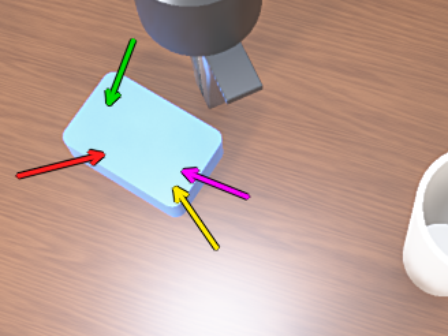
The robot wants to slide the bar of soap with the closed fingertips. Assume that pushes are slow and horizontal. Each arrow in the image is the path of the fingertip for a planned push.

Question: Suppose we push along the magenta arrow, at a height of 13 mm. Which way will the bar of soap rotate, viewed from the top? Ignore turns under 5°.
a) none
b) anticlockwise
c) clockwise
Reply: a
